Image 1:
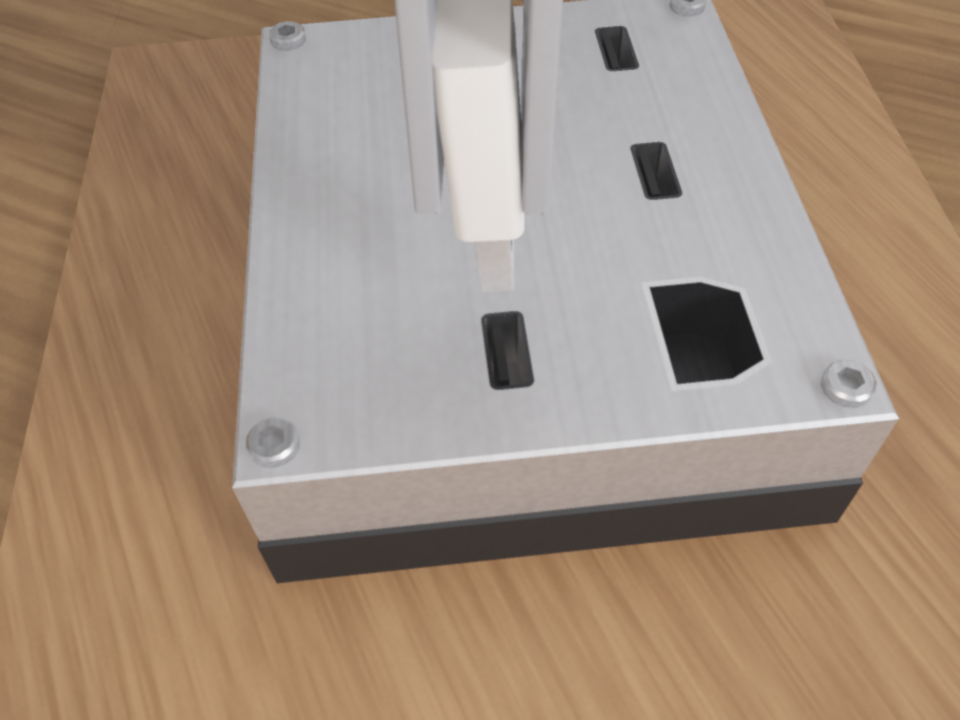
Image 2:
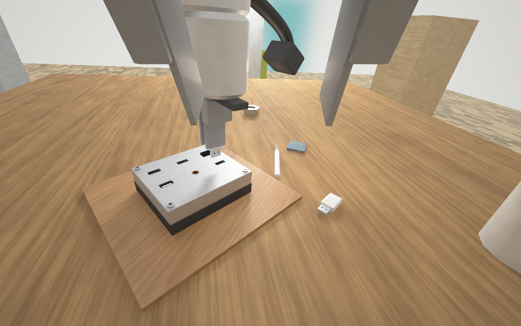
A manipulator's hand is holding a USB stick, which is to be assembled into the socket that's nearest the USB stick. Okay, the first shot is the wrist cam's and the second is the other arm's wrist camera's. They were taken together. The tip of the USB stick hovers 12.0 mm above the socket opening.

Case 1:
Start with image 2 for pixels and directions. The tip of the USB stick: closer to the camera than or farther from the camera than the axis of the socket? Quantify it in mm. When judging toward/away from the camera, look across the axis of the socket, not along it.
closer, 4.1 mm
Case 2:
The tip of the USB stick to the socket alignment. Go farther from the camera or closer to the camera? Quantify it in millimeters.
farther, 4.1 mm
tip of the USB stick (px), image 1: (497, 259)
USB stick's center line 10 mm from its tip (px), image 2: (215, 148)
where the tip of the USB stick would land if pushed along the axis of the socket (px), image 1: (498, 314)
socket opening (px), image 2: (220, 162)
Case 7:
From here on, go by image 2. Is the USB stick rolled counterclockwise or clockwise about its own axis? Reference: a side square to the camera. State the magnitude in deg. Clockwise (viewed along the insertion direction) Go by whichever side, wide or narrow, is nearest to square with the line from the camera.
Unclear from this view: probably between 4° counterclockwise and 49° counterclockwise. A closer look or another angle would help.
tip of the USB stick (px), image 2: (215, 155)
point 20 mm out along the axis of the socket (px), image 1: (506, 253)
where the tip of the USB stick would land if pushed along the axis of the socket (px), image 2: (215, 164)
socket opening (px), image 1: (506, 349)
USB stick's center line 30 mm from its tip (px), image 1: (478, 73)
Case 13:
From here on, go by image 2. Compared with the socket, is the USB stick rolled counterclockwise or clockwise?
clockwise
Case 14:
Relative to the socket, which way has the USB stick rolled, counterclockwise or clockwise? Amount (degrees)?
clockwise, 7°
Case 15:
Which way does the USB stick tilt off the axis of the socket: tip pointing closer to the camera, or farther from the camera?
farther
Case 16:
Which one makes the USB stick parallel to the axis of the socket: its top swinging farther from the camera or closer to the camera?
farther
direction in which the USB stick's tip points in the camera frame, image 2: [-0.10, 0.81, 0.57]
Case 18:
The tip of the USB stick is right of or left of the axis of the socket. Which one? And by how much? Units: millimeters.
left, 5.1 mm
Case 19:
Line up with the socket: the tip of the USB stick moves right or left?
right
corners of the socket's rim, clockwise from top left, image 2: (214, 163), (223, 160), (225, 161), (217, 165)
